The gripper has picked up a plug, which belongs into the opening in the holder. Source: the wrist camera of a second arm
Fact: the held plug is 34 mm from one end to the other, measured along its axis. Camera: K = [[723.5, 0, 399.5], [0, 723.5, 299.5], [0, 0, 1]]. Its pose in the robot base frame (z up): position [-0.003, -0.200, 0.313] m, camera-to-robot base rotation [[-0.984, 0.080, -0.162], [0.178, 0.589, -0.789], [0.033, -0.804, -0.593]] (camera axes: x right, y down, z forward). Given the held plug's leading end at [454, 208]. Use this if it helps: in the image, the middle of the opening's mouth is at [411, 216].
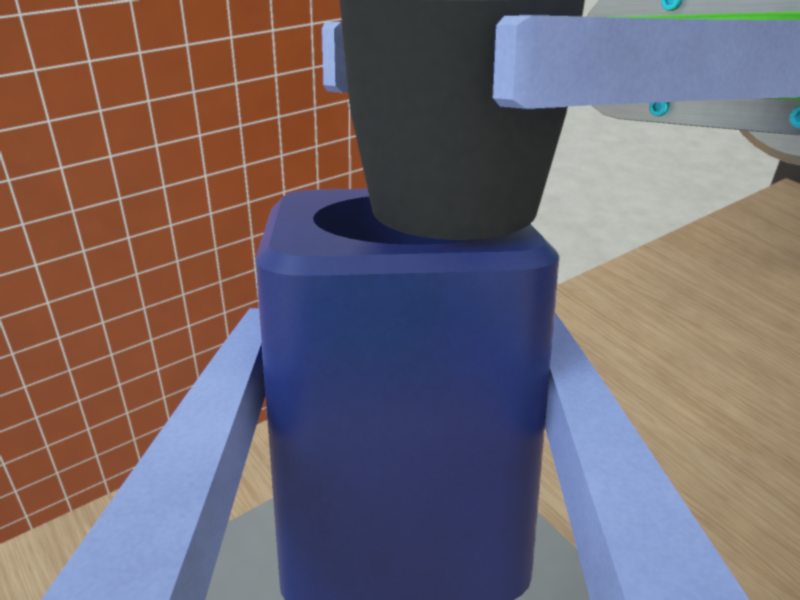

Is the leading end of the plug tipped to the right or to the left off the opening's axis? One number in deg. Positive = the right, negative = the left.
0
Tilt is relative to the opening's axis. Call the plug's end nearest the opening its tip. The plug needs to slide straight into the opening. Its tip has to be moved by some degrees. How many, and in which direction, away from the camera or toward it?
6 degrees, toward the camera.
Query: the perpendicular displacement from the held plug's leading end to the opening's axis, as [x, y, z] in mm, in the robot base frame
[5.9, -6.3, -1.6]
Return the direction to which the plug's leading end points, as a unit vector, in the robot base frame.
[-0.01, 0.16, -0.99]
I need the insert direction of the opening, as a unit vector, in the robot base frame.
[0.02, 0.26, -0.96]
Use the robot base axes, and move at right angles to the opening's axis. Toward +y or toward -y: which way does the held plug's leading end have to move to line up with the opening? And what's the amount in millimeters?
6.3 mm -y
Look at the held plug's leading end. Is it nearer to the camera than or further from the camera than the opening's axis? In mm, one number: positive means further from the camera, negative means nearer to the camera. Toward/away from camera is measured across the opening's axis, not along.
-5.0
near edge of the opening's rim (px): [408, 244]
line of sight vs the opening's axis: 75°
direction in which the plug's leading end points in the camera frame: [0.00, 0.89, 0.46]
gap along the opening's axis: 2.7 mm
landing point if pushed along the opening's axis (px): [453, 224]
